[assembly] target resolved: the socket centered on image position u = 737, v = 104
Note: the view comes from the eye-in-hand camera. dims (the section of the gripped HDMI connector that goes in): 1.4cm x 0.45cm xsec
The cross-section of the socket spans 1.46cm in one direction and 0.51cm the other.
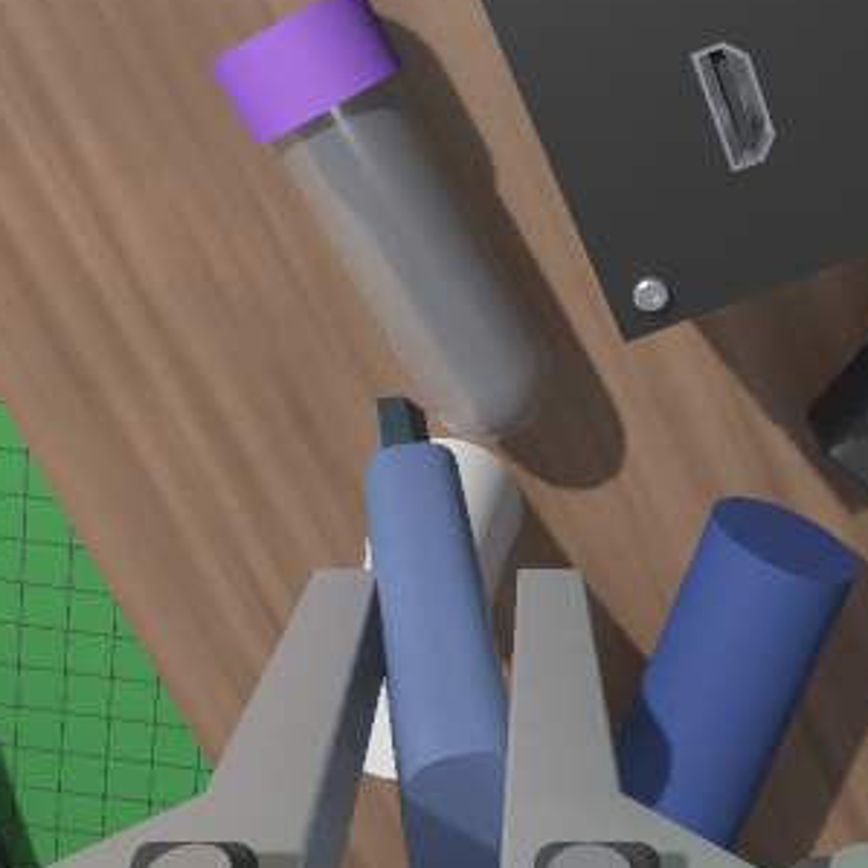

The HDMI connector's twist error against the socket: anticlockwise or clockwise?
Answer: The twist error is clockwise.
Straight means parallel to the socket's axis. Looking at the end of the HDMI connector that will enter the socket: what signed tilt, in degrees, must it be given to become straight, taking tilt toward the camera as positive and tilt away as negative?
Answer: -9°
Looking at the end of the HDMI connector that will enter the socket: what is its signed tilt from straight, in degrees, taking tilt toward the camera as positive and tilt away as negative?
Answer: 9°
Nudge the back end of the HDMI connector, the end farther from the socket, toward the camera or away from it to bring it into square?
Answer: Toward the camera
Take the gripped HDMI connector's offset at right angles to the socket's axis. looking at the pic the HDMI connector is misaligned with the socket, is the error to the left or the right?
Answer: to the left
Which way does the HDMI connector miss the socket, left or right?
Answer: left
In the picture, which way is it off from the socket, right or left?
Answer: left
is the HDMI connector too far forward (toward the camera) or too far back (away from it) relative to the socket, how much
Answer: too far back, 15.6 mm
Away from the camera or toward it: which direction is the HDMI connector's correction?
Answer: Toward the camera.
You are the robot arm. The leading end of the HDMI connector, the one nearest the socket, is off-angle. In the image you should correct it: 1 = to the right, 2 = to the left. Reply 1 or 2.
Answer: 1
